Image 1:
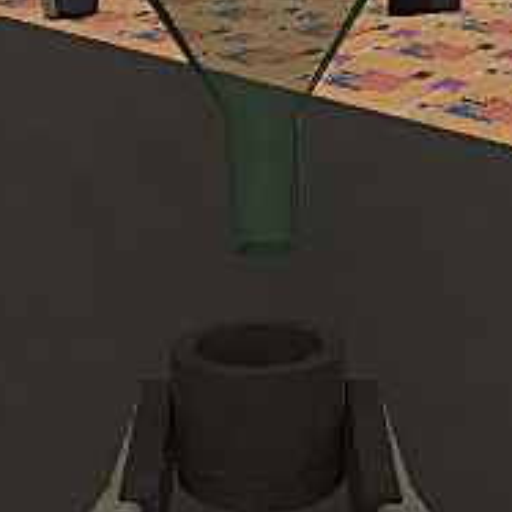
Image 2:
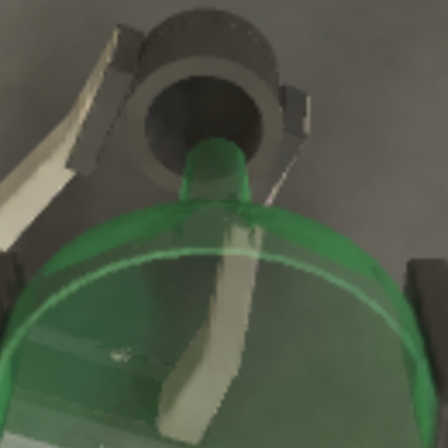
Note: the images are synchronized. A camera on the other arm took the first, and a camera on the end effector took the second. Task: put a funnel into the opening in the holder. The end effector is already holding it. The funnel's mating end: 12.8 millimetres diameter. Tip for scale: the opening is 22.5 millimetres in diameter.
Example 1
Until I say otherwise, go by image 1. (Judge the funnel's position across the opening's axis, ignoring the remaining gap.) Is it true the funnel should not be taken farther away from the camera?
Yes

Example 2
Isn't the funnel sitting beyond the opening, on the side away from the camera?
Yes

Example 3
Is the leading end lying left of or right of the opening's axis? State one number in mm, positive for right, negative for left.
+1.6

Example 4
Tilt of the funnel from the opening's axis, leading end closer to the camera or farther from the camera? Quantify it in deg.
0 deg

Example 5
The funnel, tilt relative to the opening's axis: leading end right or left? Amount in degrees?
0 deg
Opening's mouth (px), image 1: [257, 343]
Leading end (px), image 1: [264, 249]
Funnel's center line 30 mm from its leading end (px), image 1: [260, 66]
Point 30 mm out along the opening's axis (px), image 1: [253, 168]
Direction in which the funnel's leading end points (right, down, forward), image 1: [0.03, 0.97, 0.25]
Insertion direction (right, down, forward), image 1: [0.03, 0.97, 0.25]
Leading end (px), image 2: [215, 163]
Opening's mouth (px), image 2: [203, 129]
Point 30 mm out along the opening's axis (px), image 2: [200, 215]
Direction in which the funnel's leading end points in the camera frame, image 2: [0.02, -0.48, 0.88]
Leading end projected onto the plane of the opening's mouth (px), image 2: [216, 121]
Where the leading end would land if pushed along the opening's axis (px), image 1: [267, 339]

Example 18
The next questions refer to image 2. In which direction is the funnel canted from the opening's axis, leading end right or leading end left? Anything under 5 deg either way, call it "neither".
neither
